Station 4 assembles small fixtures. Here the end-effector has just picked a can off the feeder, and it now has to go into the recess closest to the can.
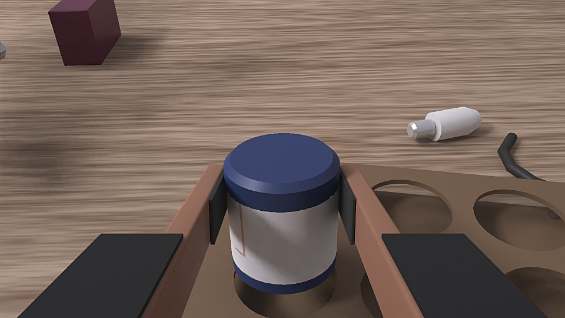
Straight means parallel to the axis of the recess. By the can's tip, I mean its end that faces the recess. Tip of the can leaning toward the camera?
Yes
